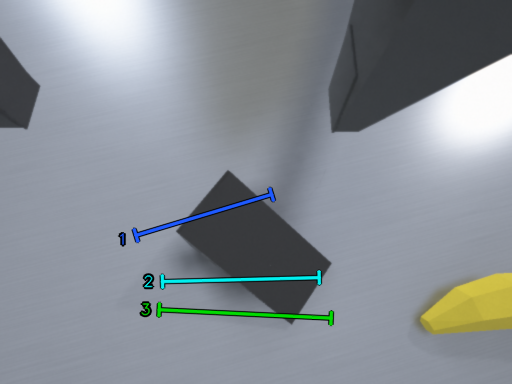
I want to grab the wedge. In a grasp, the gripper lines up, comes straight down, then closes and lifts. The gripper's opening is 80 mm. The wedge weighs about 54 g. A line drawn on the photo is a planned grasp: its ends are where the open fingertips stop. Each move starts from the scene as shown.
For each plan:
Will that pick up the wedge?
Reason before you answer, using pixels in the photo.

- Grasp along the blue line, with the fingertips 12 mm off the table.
Open fingertips: (136, 235) and (271, 194)
Way in: clear.
The fingers overlap it by 26 mm from their tips.
They meet a corner or a slope.
That's too steep for friction to hold.
Answer: No

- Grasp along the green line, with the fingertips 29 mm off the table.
Open fingertips: (159, 309) and (331, 318)
Way in: clear.
Between the pads: nothing. They close 17 mm short of it.
Answer: No
